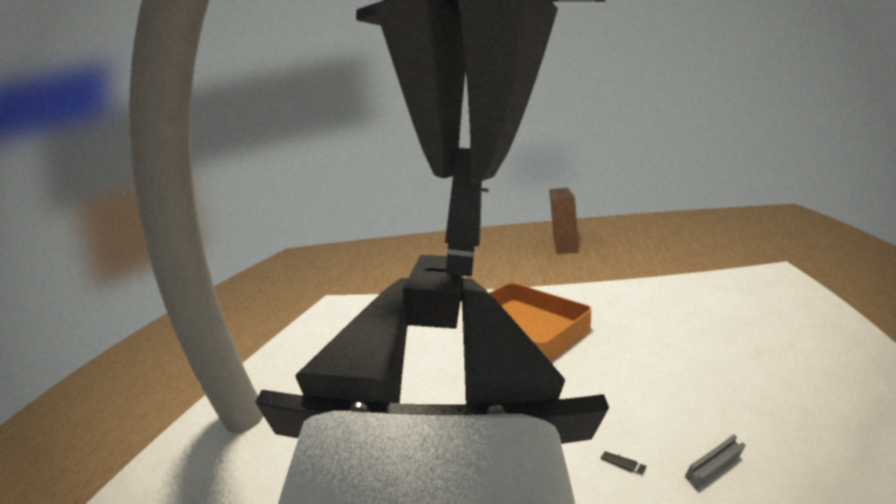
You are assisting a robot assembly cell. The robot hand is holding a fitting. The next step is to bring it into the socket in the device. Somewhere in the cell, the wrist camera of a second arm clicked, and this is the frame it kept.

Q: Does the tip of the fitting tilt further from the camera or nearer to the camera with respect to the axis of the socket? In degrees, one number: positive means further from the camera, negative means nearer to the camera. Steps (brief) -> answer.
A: If it were straight, the fitting would be seen about 67° from end-on
It's seen about 79° from end-on
Its rear end leans 79 - 67 = 12° further from the camera, so its tip points nearer to the camera
=> -12
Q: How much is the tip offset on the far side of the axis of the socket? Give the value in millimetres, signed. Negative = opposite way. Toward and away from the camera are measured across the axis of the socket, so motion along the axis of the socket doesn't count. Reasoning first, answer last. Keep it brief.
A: Tip at (459, 274), socket at (437, 270)
Gap along the axis ≈ 0.5 mm
Pushed straight in, it lands at (459, 275)
Its miss has a component of 5.4 px nearer to the camera
Scale that way ≈ 0.96 px/mm
Offset = 5.4 / 0.96 = 5.6 mm
=> -5.6
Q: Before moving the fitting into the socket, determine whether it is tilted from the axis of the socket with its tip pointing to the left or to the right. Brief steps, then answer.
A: Tip at (459, 274)
30 mm back along its center line: (465, 198)
If it were straight, that would be at (461, 198)
The difference has a component of 4.6 px to the right
At about 2.66 px/mm, that's 4.6 / 2.66 = 1.7 mm
Its rear end leans asin(1.7 / 30) = 3° that way, so its tip points to the left
=> left
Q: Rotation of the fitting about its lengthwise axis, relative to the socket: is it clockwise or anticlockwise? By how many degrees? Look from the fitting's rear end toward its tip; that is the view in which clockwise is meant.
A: clockwise, 14°
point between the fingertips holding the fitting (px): (463, 178)
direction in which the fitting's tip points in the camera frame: [-0.07, 0.99, 0.13]
